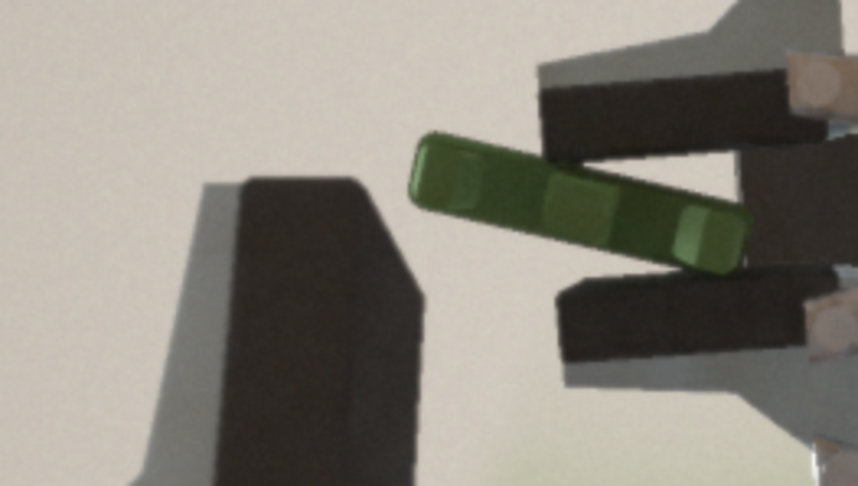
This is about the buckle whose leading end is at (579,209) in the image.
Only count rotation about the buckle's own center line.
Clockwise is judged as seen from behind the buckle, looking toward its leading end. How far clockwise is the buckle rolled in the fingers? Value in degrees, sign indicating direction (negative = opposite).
-18
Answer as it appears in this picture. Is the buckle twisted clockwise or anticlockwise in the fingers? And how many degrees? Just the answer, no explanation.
clockwise, 18°
